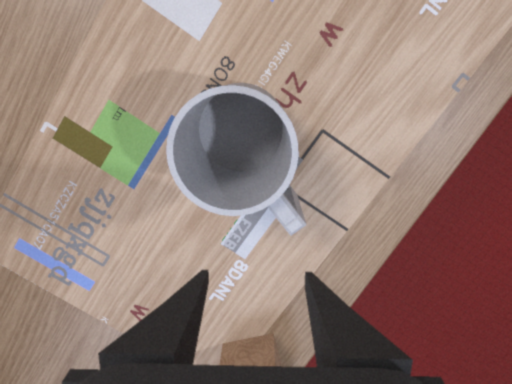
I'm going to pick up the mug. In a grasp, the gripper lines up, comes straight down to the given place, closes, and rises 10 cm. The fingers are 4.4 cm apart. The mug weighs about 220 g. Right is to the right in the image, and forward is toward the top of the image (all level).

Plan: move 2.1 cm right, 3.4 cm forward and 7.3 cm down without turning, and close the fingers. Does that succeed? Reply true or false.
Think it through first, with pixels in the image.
Open fingertips: (255, 168) and (328, 170)
Their height above the table: 7.9 cm
Way in: clear.
The fingers overlap it by 2.2 cm from their tips.
Width at the pads: 0.8 cm
Once gripped, the pads press on it head-on.
Weight: about 220 g
Center of mass: (243, 145), 2.8 cm horizontally from the middle of where it's gripped
The pads can hold that.
Answer: true
